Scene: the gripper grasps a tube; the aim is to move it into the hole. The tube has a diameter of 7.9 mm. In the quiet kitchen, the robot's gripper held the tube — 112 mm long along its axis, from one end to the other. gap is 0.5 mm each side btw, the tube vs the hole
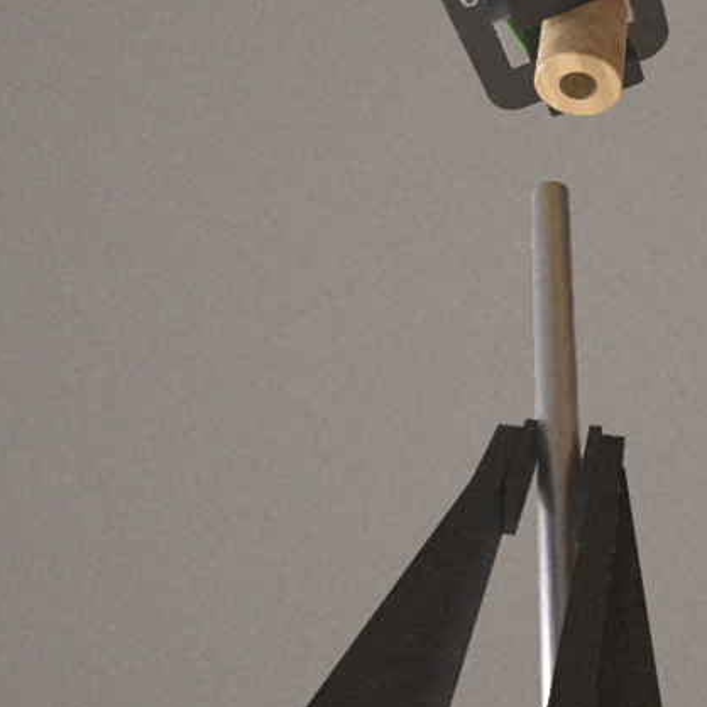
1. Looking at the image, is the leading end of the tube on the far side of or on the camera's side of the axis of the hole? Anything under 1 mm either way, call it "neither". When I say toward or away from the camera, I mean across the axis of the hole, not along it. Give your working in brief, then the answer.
Tip at (550, 192), hole at (578, 85)
Gap along the axis ≈ 32.5 mm
Pushed straight in, it lands at (564, 78)
Its miss has a component of 5.9 px towards the camera
Scale that way ≈ 3.19 px/mm
Offset = 5.9 / 3.19 = 1.8 mm
Final answer: camera's side
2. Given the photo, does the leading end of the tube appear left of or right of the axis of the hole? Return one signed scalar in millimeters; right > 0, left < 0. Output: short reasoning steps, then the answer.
Tip at (550, 192), hole at (578, 85)
Gap along the axis ≈ 32.5 mm
Pushed straight in, it lands at (564, 78)
Its miss has a component of 14.6 px left
Scale that way ≈ 4.47 px/mm
Offset = 14.6 / 4.47 = 3.3 mm
Final answer: -3.3
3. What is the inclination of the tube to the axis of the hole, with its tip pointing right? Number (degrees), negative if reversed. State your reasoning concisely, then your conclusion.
Tip at (550, 192)
50 mm back along its center line: (557, 412)
If it were straight, that would be at (523, 411)
The difference has a component of 33.8 px right
At about 5.55 px/mm, that's 33.8 / 5.55 = 6.1 mm
Its back end leans asin(6.1 / 50) = 7° that way, so its tip points left
Final answer: -7
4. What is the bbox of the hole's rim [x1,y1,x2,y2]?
[558, 71, 597, 99]
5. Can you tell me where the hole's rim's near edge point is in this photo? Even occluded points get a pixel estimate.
(580, 71)
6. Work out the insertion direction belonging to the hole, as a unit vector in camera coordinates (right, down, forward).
[0.06, -0.85, 0.52]
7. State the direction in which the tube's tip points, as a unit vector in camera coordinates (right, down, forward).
[-0.06, -0.86, 0.51]
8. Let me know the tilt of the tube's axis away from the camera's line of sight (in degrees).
52 degrees
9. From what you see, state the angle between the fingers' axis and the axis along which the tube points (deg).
40 degrees
